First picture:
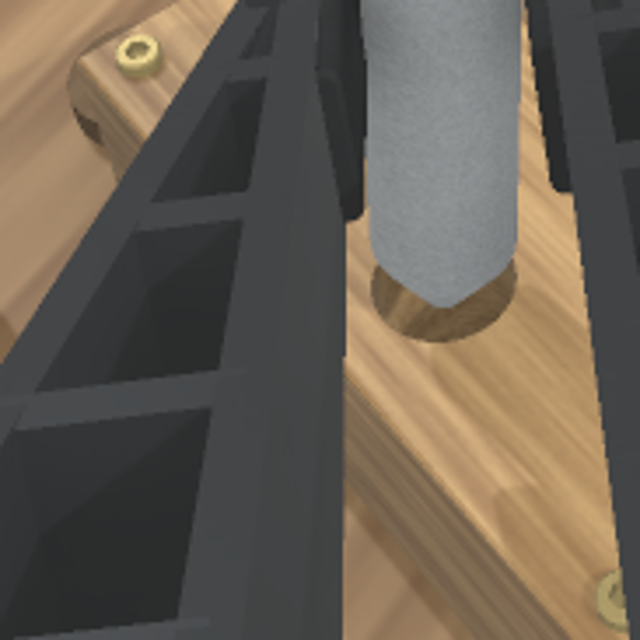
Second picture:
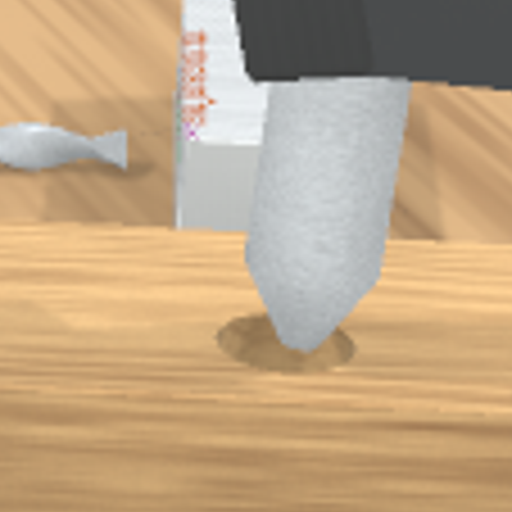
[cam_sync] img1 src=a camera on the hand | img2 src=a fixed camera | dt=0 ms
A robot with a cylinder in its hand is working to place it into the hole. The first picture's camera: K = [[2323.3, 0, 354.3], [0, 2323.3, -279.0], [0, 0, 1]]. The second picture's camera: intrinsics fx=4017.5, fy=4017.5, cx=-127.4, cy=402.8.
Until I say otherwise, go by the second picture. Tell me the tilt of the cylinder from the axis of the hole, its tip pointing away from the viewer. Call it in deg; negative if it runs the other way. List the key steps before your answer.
If it were straight, the cylinder would be seen about 65° from end-on
It's seen about 72° from end-on
Its tail end leans 72 - 65 = 7° away from the viewer, so its tip points toward the viewer
Answer: -7

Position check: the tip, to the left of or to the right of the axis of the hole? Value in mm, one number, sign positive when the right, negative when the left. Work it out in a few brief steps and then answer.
Tip at x=299, y=343, hole at x=285, y=343
Gap along the axis ≈ 0.4 mm
Pushed straight in, it lands at x=299, y=347
Its miss has a component of 13.8 px to the right
Scale that way ≈ 9.57 px/mm
Offset = 13.8 / 9.57 = 1.4 mm
Answer: 1.4

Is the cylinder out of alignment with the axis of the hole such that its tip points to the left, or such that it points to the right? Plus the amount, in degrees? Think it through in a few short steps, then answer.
Tip at x=299, y=343
20 mm back along its center line: x=328, y=161
If it were straight, that would be at x=317, y=168
The difference has a component of 9.7 px to the right
At about 9.77 px/mm, that's 9.7 / 9.77 = 1.0 mm
Its tail end leans asin(1.0 / 20) = 3° that way, so its tip points to the left
Answer: left, 3 degrees

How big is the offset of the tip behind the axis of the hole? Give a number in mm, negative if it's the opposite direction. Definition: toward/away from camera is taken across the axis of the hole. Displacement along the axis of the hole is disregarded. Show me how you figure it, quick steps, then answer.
The second picture: tip at x=299, y=343, hole at x=285, y=343
The first picture: tip at x=443, y=292, hole at x=443, y=281
Let g be the gap along the axis, d the offset away from the second picture's camera, and s the offset to the right in the second picture
s ≈ 1.4 mm
In the second picture it looks 0.1 mm out along the axis: 0.91 g + 0.42 d = 0.1
In the first picture it looks -0.2 mm across the axis (right is positive): 0.94 d + 0.33 s = -0.2
Solving: g = 0.4 mm, d = -0.7 mm
Answer: -0.7

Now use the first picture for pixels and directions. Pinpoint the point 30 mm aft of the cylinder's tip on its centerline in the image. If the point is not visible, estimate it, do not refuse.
x=442, y=79

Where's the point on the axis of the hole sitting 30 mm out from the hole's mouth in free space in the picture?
x=400, y=74

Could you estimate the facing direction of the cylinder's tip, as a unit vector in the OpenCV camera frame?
[0.03, 0.79, 0.61]

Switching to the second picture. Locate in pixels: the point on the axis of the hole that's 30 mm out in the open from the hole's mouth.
x=313, y=77

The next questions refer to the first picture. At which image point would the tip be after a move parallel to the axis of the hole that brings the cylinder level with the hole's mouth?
x=444, y=294

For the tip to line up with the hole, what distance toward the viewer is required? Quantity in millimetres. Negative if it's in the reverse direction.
-1.6

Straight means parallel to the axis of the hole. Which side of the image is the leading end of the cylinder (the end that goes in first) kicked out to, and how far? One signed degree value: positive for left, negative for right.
7°

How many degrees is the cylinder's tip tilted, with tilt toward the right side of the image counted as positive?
-7°
